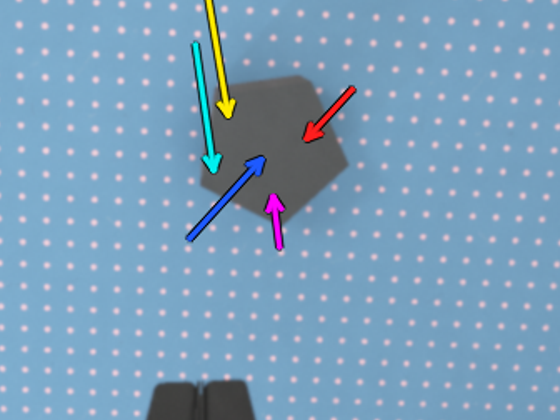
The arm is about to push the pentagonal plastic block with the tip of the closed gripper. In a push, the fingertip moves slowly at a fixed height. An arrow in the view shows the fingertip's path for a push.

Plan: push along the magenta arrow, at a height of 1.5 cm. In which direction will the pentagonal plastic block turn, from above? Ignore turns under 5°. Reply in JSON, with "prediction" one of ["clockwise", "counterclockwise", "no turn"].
{"prediction": "no turn"}
